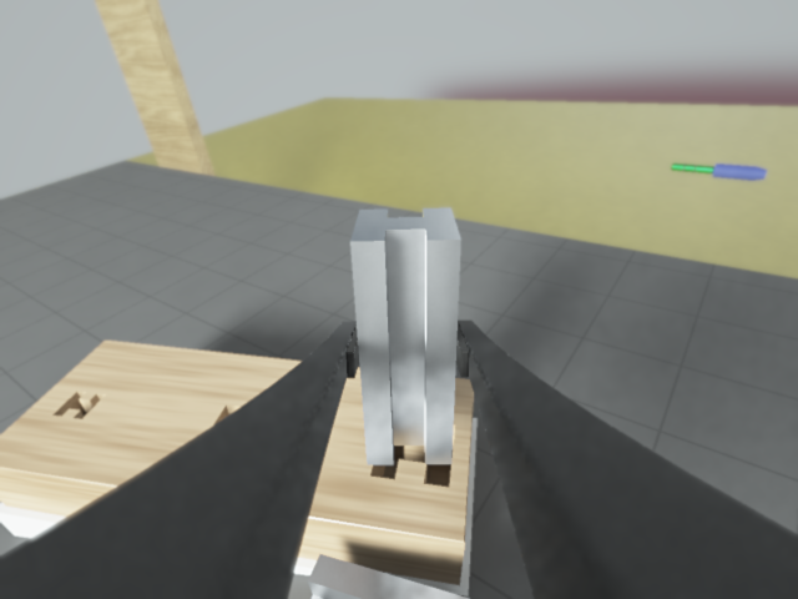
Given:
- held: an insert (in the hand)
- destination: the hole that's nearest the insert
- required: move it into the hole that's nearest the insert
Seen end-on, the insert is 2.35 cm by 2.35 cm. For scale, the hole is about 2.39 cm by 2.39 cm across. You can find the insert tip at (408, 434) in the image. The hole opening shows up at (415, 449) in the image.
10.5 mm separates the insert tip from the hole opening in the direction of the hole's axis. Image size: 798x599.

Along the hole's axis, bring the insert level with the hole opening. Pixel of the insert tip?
(409, 456)

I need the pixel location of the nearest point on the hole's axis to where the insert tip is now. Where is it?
(415, 426)

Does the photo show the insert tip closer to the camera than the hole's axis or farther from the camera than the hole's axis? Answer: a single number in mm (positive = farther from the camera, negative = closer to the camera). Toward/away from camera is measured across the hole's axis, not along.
-2.9

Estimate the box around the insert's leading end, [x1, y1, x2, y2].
[367, 408, 450, 464]

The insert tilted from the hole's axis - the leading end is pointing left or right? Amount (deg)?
0 deg

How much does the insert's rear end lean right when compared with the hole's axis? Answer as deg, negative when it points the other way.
0

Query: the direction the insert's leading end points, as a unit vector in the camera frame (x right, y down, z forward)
[0.02, 0.88, 0.47]

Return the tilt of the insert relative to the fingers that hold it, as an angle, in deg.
75

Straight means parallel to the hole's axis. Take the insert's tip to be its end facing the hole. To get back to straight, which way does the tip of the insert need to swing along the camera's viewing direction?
Away from the camera

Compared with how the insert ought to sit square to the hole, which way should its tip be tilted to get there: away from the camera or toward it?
Away from the camera

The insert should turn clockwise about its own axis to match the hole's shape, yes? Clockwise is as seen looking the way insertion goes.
yes

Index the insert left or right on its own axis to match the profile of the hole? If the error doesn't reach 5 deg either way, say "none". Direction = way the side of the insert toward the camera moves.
left

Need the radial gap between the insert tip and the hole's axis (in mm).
3.5
